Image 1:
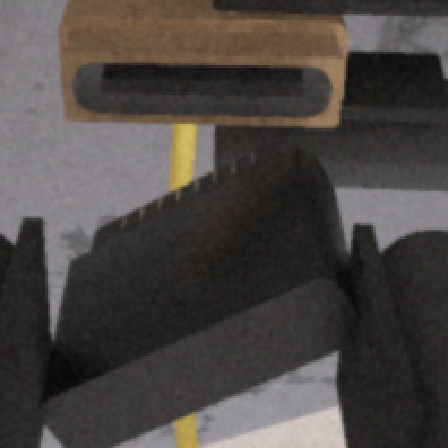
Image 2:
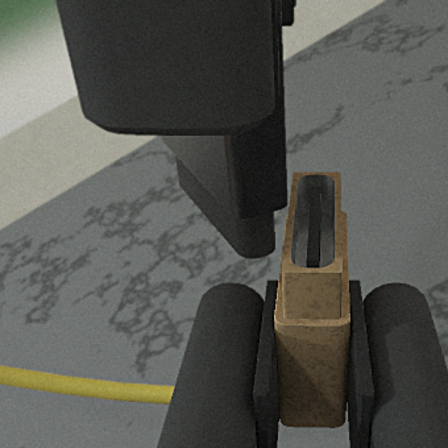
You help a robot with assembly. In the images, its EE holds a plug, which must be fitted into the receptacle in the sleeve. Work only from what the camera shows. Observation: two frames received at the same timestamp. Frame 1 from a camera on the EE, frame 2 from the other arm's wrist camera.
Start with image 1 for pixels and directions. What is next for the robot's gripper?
Turn the plug 30° clockwise, as seen from its rear end. Move the plug 16 mm toward the camera. Then slide it straight in.

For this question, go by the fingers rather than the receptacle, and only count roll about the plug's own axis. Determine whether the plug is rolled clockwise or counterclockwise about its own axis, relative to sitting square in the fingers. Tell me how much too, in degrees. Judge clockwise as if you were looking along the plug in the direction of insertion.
counterclockwise, 30°

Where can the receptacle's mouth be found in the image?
x=202, y=90

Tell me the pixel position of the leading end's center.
x=199, y=201

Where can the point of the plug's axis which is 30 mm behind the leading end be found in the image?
x=197, y=328

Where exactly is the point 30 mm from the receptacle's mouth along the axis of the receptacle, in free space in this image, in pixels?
x=200, y=202

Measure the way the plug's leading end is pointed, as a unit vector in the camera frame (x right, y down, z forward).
[0.01, -0.54, 0.84]

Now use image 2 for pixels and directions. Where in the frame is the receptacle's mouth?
x=314, y=215

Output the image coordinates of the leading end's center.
x=223, y=214

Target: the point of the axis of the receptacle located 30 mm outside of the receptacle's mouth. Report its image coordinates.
x=314, y=29

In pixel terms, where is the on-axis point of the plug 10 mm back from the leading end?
x=218, y=159

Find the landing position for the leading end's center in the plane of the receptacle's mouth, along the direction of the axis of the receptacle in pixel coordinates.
x=223, y=214

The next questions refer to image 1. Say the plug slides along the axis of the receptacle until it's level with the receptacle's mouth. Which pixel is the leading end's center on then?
x=199, y=200
